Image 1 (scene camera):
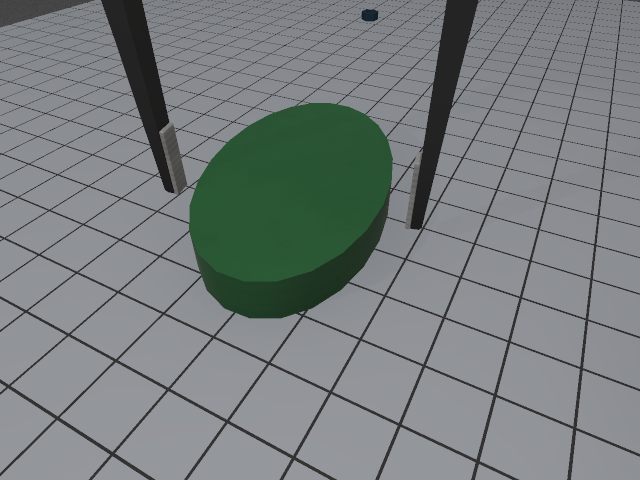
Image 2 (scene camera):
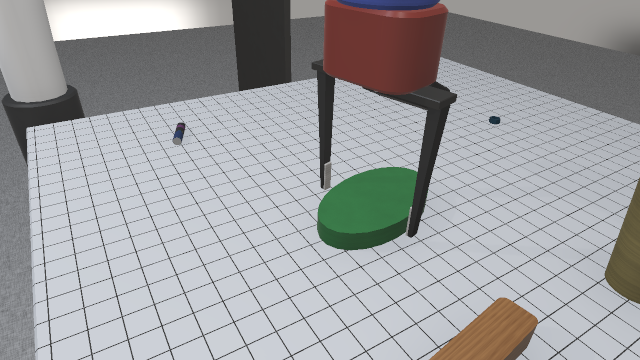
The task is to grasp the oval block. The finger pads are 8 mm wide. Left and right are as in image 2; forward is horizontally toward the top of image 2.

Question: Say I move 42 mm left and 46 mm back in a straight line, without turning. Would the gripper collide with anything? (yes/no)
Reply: no
